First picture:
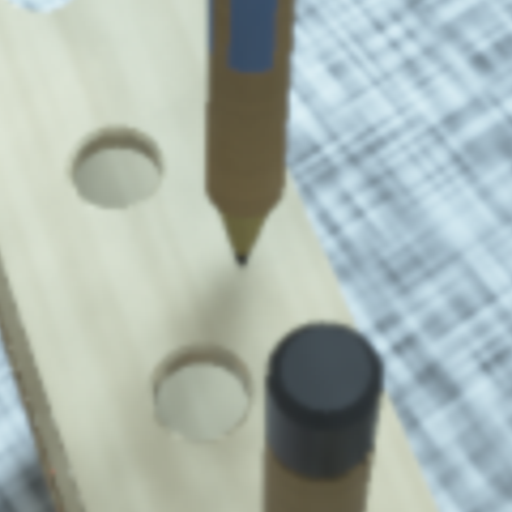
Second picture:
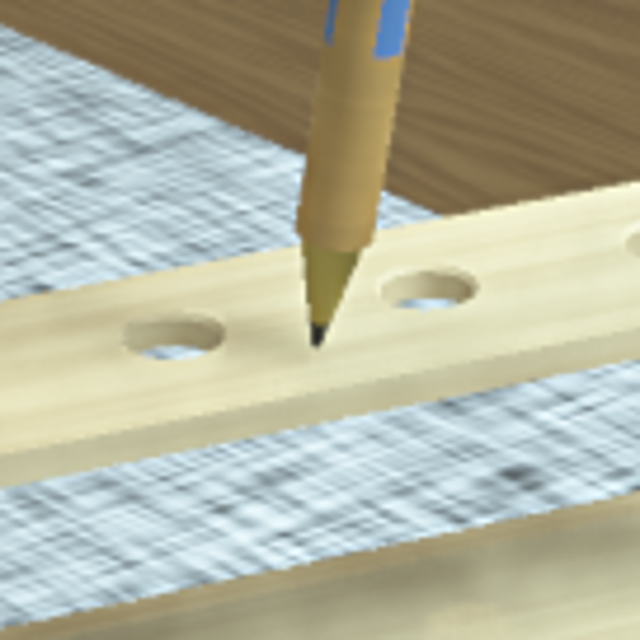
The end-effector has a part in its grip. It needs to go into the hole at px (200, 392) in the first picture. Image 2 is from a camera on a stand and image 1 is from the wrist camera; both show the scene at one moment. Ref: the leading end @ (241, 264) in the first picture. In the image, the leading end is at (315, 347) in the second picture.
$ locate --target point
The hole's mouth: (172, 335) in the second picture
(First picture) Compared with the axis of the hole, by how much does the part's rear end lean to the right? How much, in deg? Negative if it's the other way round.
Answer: 1

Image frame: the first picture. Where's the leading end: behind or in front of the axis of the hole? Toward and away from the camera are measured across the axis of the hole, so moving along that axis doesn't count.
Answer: Behind

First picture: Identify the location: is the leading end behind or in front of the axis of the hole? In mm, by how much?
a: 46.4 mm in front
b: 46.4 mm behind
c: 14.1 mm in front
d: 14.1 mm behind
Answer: d

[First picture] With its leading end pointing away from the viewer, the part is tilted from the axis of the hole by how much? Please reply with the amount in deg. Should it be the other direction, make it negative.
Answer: -8

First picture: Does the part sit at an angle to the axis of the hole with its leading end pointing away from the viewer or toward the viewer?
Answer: Toward
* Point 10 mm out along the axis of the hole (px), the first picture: (199, 348)
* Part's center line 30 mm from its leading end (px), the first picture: (249, 70)
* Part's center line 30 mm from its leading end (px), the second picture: (358, 78)
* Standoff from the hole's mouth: 0.2 mm
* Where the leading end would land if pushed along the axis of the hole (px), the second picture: (315, 349)
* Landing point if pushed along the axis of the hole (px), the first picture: (241, 265)

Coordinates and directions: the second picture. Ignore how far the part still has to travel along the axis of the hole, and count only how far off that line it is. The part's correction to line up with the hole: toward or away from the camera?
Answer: Away

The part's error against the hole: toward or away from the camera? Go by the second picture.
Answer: Toward
